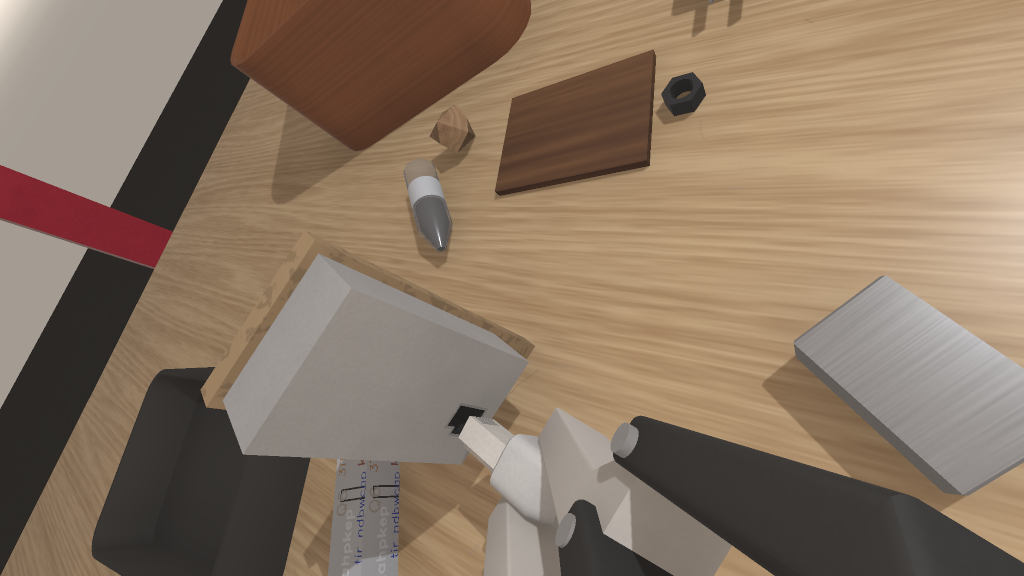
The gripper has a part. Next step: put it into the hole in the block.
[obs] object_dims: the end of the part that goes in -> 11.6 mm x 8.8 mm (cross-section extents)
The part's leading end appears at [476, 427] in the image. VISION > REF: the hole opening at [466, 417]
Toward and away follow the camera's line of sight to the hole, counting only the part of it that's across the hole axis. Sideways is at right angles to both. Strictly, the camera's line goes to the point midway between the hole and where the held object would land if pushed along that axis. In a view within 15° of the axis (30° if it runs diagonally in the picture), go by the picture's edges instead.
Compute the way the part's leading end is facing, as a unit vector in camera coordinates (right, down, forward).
[-0.69, -0.33, 0.64]

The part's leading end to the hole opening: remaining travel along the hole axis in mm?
4.6 mm

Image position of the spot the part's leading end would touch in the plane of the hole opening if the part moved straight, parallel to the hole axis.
[467, 417]

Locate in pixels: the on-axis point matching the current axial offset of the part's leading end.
[476, 427]

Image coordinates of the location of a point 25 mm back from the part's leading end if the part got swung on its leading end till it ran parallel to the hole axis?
[536, 492]

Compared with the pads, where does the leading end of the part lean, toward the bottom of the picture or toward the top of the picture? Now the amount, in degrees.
Down, 4.5°

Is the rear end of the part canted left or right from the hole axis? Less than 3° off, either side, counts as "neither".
Right

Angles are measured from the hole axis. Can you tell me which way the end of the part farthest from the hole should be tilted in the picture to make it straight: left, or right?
Left

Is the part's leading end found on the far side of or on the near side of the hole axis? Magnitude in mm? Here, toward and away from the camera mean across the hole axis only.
0.0 mm

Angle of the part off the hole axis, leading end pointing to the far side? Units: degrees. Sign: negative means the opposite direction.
2.5
